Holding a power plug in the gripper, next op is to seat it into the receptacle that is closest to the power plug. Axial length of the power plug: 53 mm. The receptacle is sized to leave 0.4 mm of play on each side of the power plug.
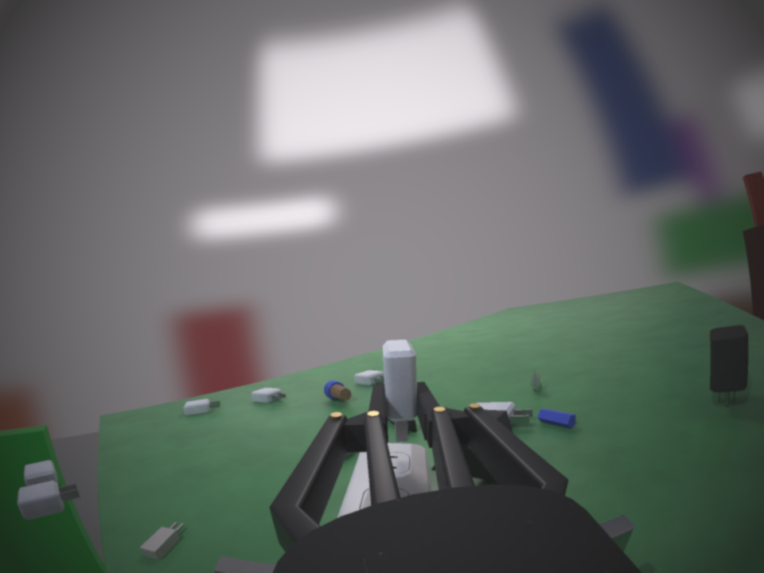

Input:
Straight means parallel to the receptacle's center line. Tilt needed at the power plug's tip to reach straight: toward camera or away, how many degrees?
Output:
Toward, 5°

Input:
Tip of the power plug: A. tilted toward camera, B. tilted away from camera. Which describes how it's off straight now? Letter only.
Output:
B

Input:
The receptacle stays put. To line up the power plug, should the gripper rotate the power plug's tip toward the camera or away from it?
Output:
Rotate the tip 5° toward the camera.

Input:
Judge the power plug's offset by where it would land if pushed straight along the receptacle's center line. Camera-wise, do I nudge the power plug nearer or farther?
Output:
nearer

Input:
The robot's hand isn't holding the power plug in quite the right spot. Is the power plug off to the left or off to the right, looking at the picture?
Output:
It's off to the right.

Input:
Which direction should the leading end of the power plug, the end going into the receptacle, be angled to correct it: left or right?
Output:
left
